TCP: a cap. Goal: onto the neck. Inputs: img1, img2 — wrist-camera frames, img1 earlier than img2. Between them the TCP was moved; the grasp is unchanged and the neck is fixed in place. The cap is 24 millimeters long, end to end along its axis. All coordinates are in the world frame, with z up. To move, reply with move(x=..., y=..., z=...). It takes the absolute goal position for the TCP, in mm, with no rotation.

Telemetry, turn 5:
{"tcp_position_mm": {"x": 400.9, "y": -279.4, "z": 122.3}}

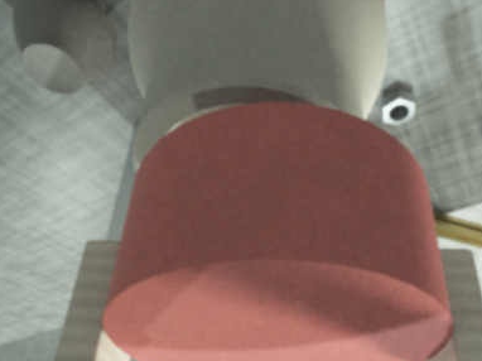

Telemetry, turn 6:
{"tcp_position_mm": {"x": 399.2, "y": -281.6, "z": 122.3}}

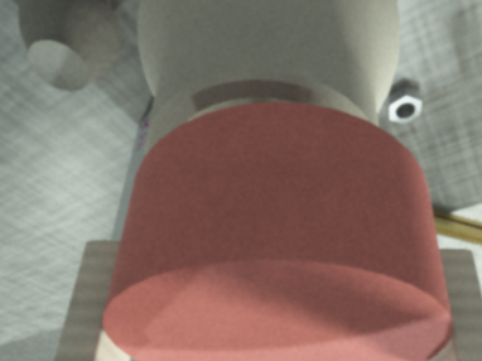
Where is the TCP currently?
{"x": 399.2, "y": -281.6, "z": 122.3}
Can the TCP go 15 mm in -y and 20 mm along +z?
move(x=399.2, y=-296.6, z=142.3)
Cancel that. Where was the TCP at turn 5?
{"x": 400.9, "y": -279.4, "z": 122.3}
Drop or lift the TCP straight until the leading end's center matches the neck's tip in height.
move(x=399.2, y=-281.6, z=110.7)
